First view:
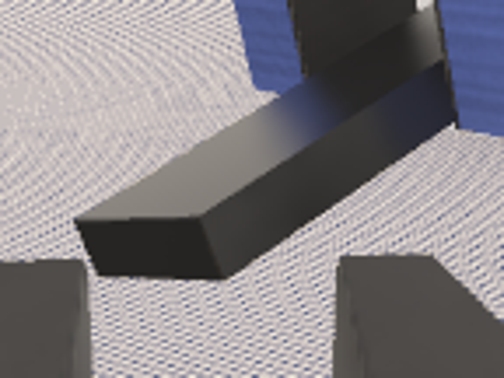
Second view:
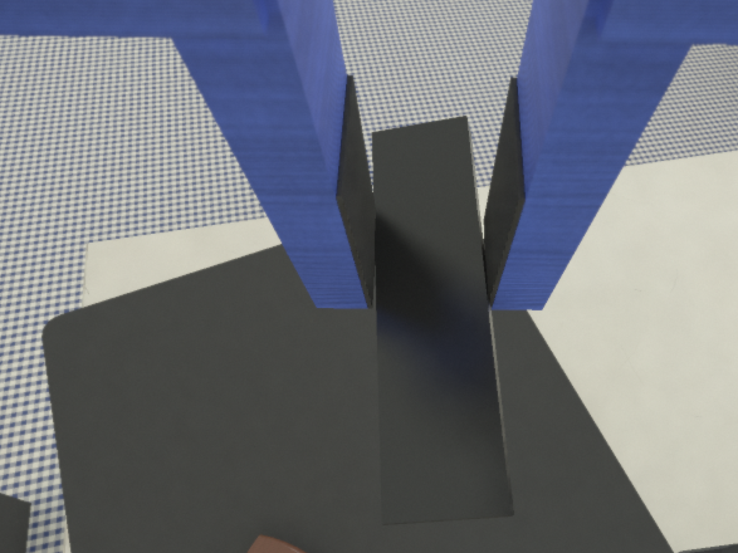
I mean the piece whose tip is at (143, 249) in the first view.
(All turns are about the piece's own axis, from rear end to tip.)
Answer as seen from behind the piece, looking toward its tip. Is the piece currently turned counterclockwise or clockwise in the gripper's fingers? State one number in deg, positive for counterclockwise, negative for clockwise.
-12

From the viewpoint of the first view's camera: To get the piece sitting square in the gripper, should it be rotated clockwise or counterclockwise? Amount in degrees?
12 degrees clockwise

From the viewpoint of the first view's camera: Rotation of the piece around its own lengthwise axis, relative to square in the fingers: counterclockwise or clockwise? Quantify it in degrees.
12 degrees counterclockwise
